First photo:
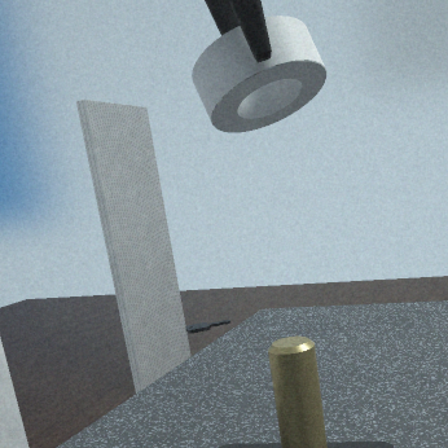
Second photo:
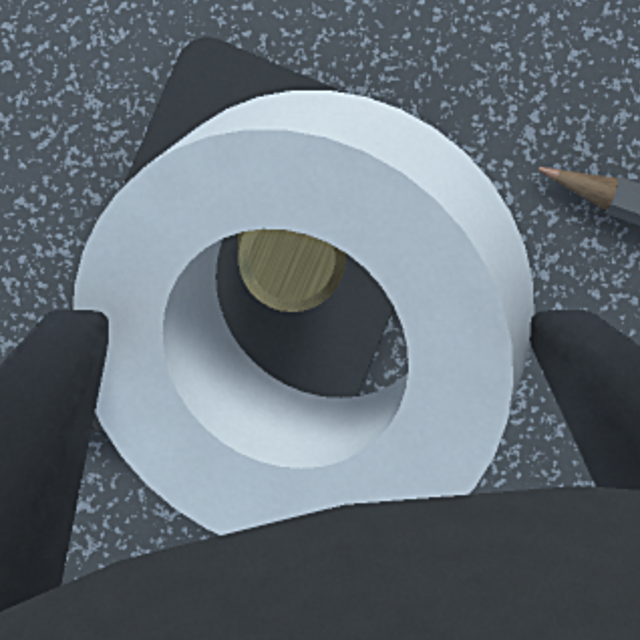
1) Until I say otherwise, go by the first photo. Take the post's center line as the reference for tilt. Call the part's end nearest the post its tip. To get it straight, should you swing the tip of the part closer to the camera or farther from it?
farther
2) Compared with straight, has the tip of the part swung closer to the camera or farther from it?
closer
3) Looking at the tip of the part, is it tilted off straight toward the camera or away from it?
Toward
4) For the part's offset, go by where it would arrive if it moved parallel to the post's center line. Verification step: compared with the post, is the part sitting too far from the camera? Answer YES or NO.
YES
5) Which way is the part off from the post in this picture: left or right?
right
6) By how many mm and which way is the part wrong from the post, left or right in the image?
4 mm right
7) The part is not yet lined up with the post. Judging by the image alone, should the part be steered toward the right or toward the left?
Toward the left
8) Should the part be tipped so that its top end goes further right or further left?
right
